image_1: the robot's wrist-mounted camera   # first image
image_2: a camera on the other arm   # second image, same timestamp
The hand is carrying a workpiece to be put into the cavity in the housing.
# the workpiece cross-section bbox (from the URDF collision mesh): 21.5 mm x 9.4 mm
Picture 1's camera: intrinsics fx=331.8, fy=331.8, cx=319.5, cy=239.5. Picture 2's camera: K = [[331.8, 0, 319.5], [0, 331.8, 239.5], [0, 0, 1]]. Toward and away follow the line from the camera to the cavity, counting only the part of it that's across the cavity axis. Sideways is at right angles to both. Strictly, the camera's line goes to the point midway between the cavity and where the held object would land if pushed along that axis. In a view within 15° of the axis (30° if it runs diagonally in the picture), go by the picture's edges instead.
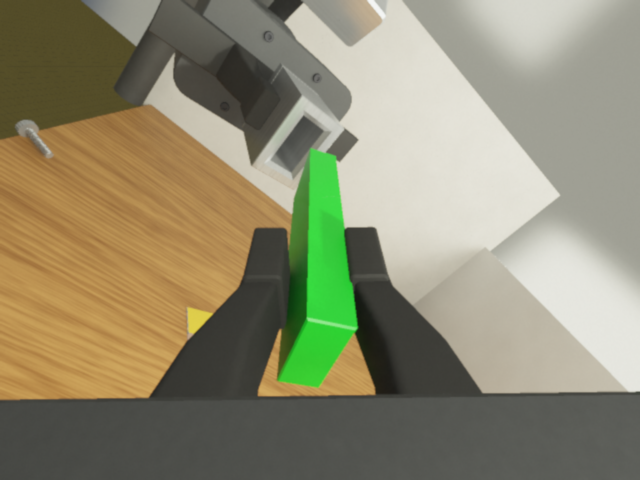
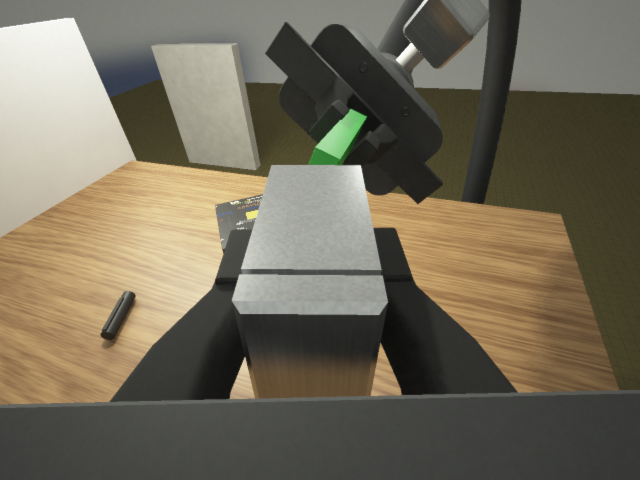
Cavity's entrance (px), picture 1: (297, 147)
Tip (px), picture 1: (313, 177)
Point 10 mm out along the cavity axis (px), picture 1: (303, 158)
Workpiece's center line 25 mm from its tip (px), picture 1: (313, 215)
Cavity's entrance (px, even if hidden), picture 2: (316, 220)
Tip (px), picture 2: (316, 180)
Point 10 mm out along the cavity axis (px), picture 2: (317, 202)
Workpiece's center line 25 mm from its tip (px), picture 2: (330, 159)
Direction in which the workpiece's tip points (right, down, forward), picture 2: [-0.24, 0.50, -0.83]
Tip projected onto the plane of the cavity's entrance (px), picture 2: (314, 219)
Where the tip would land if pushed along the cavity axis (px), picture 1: (299, 147)
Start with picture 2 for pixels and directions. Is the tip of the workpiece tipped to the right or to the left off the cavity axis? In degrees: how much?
Left, 14°
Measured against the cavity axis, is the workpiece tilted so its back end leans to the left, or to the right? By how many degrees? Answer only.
Right, 14°
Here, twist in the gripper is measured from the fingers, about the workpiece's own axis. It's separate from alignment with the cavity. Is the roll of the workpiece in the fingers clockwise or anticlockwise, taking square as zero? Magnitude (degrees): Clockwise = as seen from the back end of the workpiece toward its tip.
Clockwise, 19°
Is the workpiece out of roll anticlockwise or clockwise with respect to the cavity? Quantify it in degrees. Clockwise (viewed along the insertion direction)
Anticlockwise, 21°
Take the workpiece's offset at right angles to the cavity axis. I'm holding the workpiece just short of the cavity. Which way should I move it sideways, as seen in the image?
Right.
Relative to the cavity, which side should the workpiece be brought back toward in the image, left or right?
Right
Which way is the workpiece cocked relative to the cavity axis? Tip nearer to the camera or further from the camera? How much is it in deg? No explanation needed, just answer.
Nearer, 6°
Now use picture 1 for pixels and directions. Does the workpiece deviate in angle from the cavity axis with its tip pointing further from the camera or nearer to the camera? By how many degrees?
Further, 9°
